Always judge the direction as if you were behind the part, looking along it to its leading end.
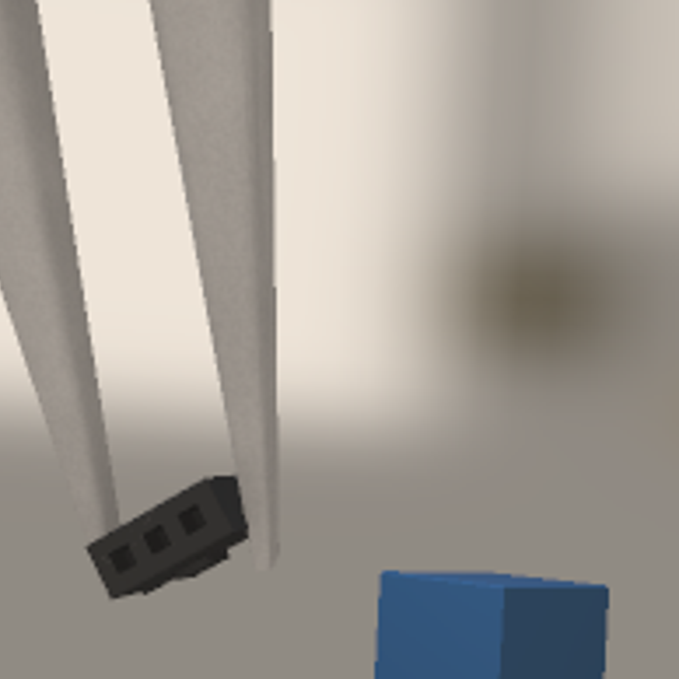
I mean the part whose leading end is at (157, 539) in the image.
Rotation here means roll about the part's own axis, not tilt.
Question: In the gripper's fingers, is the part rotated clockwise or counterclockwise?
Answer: Clockwise
